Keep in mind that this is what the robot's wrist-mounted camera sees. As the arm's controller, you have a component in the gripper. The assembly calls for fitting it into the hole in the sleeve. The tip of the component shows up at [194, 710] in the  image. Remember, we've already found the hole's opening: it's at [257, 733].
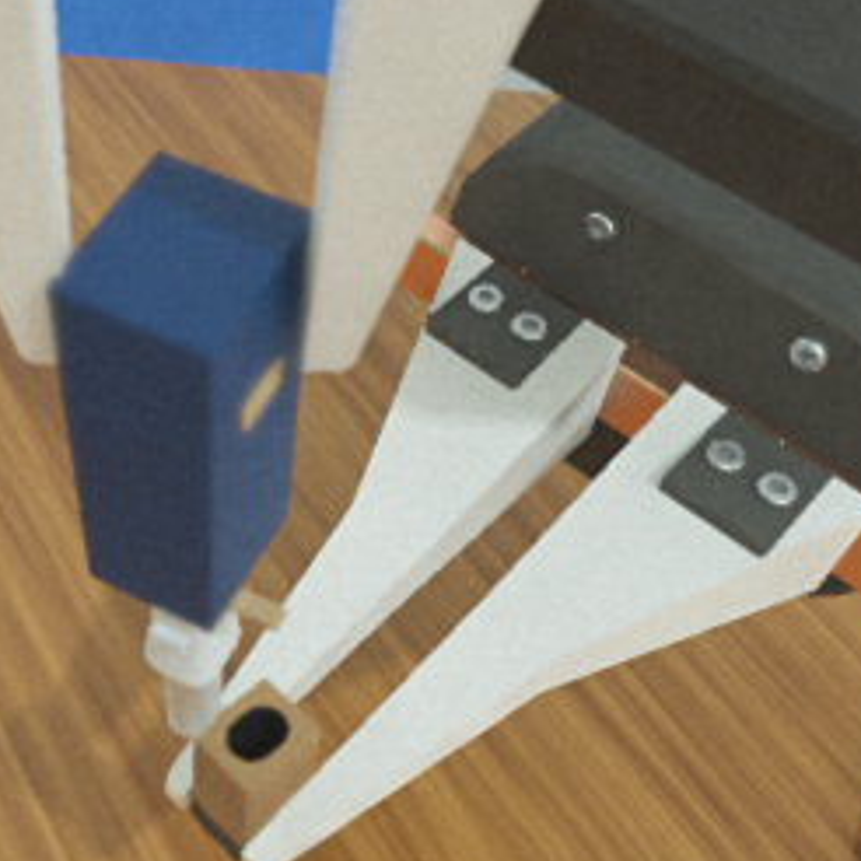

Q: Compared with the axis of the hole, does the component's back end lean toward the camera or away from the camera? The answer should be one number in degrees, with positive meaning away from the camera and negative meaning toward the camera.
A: -2
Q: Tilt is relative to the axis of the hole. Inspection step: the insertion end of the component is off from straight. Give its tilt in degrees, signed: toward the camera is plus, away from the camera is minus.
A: -2°
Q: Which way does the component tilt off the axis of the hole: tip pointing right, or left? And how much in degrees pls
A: 2 degrees right
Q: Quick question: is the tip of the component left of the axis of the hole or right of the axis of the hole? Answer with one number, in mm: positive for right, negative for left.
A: -7
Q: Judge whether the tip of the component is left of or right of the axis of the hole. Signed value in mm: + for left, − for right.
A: +7
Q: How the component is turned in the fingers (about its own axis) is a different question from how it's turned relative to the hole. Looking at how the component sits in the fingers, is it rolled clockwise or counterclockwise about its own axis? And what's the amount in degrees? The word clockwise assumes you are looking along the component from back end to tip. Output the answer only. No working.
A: 29 degrees clockwise
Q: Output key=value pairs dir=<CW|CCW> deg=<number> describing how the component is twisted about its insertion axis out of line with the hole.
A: dir=CCW deg=19
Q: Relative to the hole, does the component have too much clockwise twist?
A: No.
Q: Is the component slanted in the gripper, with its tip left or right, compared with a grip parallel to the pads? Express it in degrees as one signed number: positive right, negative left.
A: +2
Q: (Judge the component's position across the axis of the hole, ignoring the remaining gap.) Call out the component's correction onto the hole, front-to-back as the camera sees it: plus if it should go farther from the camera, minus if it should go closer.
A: +2 mm
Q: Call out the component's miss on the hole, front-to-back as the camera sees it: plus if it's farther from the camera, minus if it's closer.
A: -2 mm
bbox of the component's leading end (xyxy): [167, 682, 221, 738]
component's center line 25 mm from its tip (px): [191, 596]
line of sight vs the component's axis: 25 degrees
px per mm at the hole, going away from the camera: 7.7
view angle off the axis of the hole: 26 degrees
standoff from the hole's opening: 8 mm
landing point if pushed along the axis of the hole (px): [192, 741]
